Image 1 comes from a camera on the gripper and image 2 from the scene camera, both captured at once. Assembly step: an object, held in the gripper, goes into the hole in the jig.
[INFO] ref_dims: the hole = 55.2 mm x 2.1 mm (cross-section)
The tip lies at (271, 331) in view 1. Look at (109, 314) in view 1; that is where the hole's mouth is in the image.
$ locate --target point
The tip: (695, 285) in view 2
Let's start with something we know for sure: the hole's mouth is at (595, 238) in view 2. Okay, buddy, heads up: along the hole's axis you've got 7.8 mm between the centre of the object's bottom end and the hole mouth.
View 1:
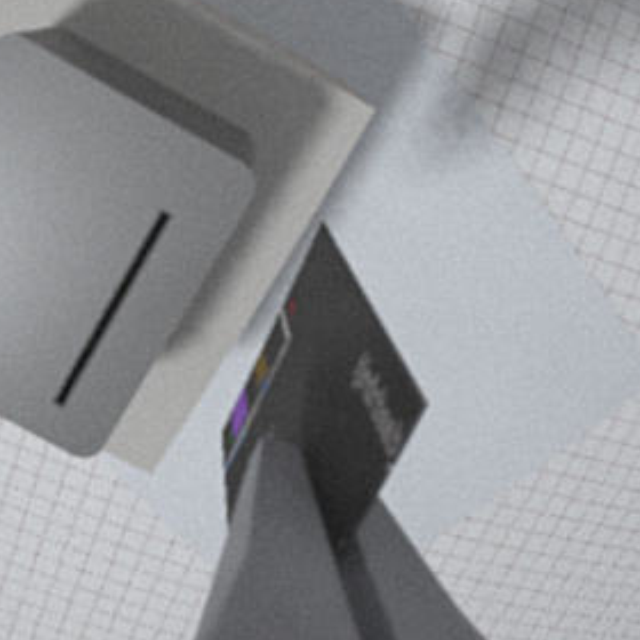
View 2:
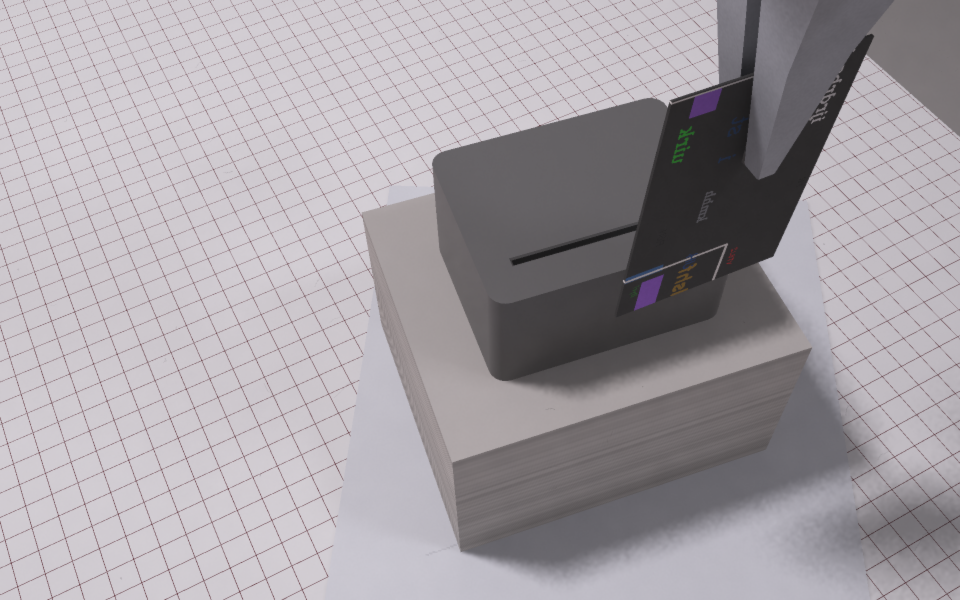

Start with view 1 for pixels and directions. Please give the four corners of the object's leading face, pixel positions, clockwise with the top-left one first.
(318, 226), (322, 228), (227, 427), (223, 426)

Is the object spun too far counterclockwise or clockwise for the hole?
Counterclockwise

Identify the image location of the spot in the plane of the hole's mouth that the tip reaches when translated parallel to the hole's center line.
(270, 318)

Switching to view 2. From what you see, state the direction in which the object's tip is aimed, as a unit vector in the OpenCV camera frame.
[-0.03, 0.55, 0.83]

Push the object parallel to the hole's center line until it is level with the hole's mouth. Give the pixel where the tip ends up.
(691, 301)

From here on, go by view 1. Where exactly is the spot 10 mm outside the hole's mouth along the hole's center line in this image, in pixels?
(102, 330)

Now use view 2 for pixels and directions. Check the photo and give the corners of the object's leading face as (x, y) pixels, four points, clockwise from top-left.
(618, 314), (767, 256), (769, 258), (619, 316)

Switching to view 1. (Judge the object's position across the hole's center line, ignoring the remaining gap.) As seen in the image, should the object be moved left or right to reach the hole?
Left

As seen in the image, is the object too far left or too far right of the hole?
Too far right

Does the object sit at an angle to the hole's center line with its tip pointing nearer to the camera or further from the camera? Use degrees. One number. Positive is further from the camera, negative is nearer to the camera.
1

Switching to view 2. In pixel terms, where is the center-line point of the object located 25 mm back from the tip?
(714, 233)

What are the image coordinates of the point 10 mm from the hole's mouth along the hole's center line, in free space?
(597, 217)

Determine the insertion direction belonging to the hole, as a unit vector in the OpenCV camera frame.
[0.02, 0.58, 0.81]

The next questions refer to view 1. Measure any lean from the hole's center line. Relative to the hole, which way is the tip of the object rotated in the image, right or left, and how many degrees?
Left, 3 degrees
